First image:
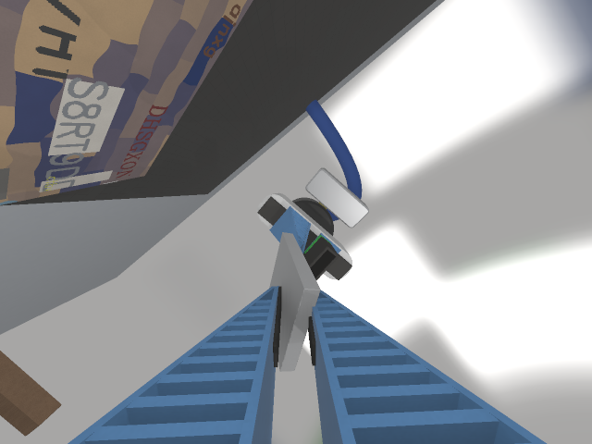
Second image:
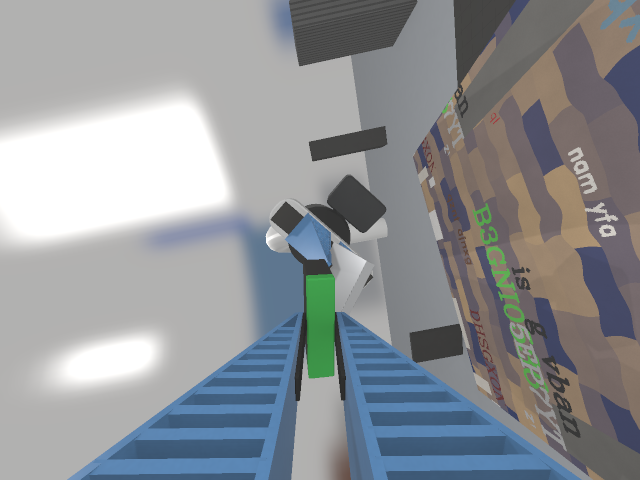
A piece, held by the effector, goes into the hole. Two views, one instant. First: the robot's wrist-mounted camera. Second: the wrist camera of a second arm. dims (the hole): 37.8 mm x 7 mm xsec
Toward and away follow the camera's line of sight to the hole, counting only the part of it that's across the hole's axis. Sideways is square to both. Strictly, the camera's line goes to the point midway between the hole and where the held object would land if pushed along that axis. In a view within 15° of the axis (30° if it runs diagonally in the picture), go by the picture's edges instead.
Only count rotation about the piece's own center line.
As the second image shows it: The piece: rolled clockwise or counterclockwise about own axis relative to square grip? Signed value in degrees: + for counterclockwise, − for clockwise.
14.7
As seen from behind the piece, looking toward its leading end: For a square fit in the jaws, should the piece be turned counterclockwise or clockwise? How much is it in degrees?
14.7° counterclockwise
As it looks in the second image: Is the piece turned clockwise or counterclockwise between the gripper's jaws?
counterclockwise
